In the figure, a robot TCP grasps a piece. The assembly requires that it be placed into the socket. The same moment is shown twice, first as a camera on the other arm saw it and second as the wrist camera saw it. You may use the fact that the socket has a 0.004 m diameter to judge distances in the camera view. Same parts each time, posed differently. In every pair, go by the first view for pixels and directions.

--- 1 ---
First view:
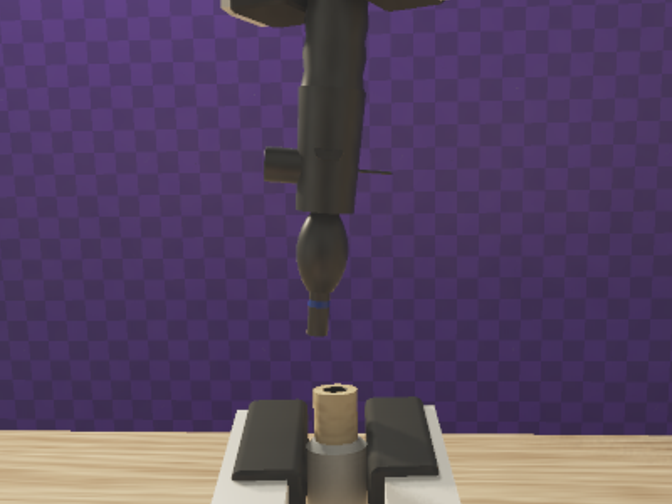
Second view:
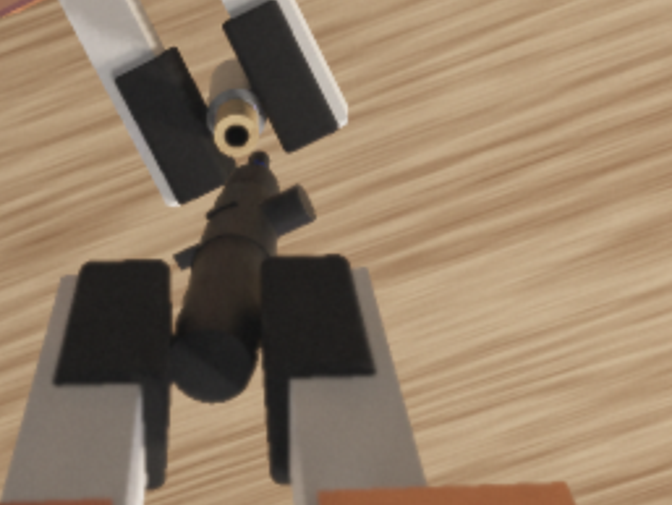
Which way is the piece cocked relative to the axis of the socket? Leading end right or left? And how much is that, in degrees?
5° left
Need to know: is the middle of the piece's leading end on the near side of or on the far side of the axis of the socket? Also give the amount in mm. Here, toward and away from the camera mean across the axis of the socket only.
2.6 mm to the far side
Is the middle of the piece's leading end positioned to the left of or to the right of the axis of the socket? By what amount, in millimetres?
2.7 mm left

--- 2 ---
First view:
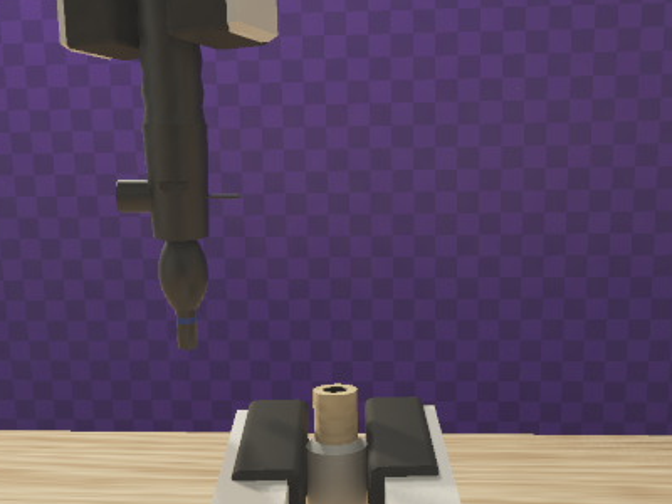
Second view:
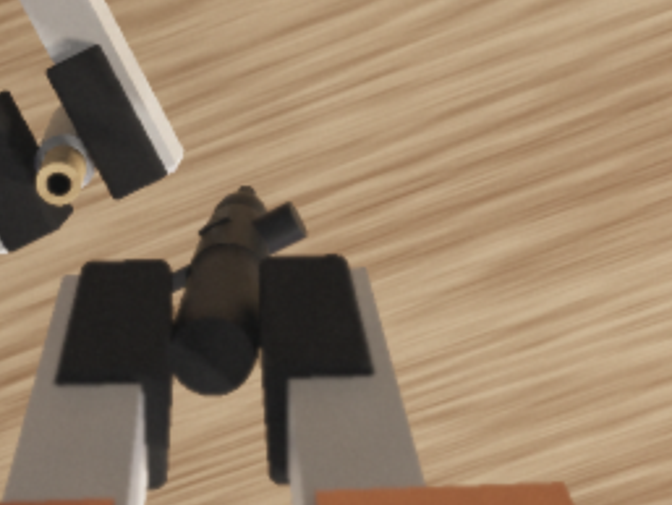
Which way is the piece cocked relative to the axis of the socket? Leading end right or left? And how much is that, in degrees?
1° left
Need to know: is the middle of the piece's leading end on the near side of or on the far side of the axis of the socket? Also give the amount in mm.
17.0 mm to the far side
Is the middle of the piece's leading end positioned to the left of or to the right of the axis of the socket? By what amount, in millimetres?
24.9 mm left

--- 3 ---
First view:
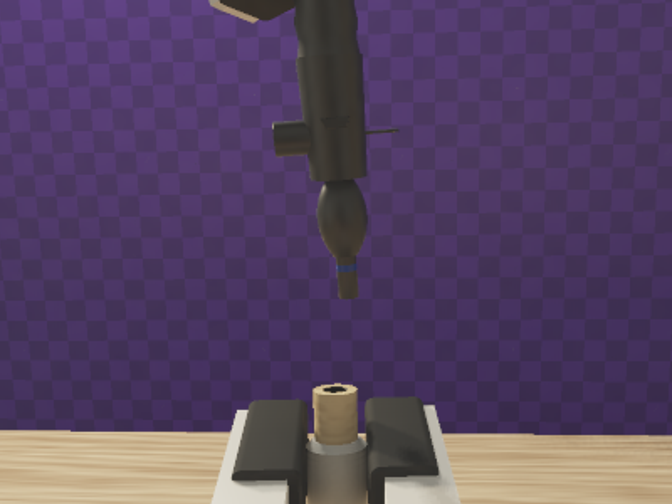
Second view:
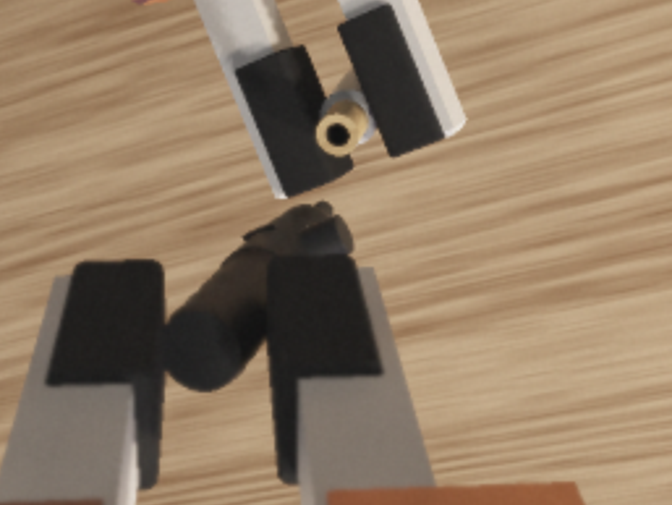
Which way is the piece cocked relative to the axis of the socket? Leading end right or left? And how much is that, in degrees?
4° right
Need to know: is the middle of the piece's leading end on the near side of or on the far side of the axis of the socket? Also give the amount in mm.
7.4 mm to the far side
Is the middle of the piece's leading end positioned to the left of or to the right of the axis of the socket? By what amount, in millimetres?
2.7 mm right

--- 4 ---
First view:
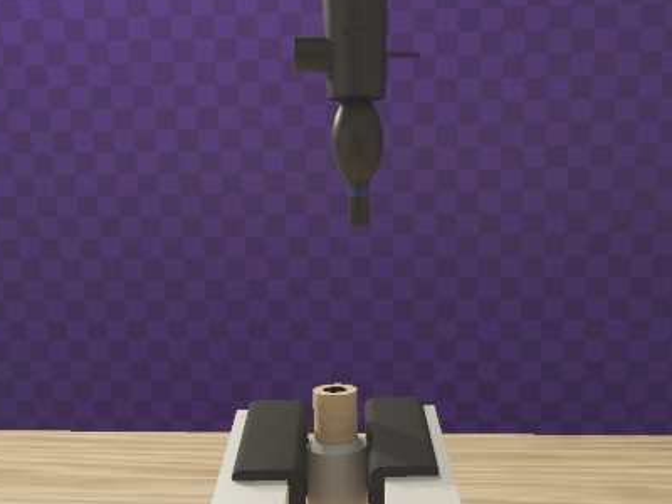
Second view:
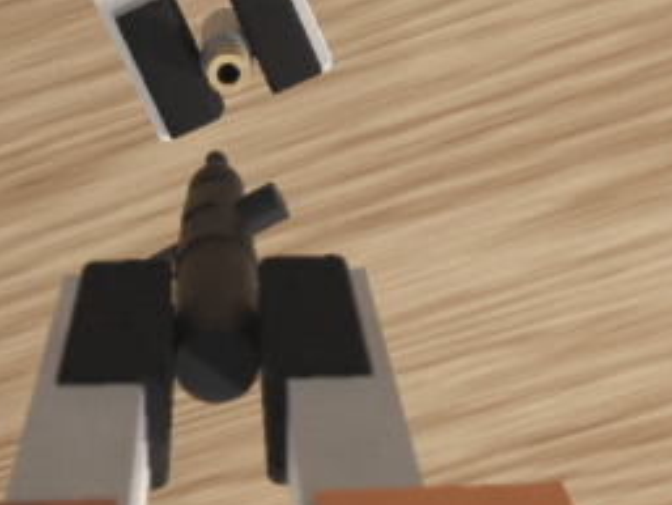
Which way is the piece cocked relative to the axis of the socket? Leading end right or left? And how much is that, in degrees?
0°
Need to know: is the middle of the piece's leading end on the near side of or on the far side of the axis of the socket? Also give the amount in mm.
4.6 mm to the far side
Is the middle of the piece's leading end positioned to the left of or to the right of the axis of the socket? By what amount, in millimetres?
4.6 mm right
